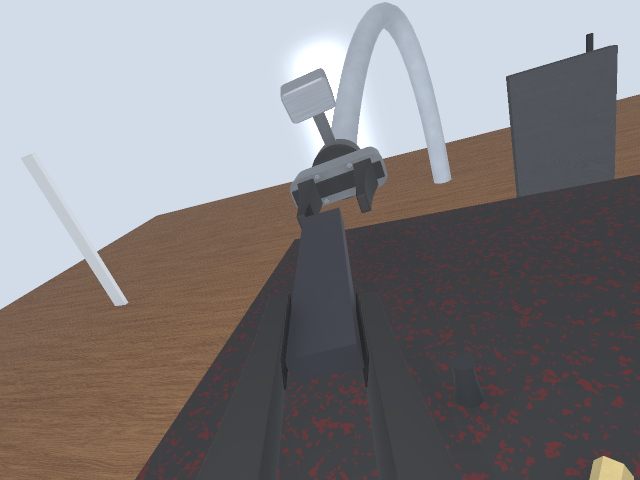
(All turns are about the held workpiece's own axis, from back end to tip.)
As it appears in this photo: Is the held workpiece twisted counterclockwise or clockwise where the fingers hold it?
Counterclockwise
